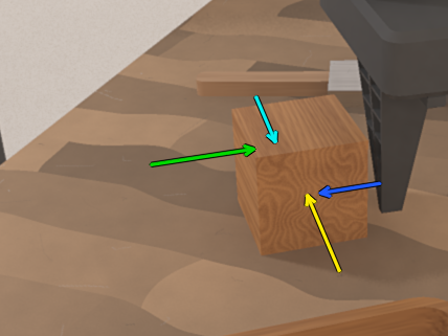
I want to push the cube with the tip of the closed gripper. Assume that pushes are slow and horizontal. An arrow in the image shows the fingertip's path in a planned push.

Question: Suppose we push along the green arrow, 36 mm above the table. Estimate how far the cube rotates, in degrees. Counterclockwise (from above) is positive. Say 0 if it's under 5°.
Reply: -15
